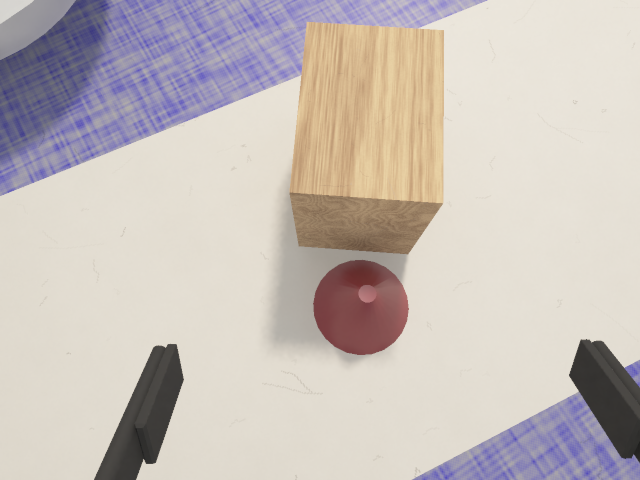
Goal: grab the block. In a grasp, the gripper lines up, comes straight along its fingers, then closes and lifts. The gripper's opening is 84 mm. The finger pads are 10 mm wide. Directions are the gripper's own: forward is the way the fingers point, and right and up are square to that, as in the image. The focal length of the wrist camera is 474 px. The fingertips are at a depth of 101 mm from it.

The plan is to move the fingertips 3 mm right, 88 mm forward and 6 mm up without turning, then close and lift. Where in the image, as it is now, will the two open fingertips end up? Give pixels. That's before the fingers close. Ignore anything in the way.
(247, 183) and (473, 180)

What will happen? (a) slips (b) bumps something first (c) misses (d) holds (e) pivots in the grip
d
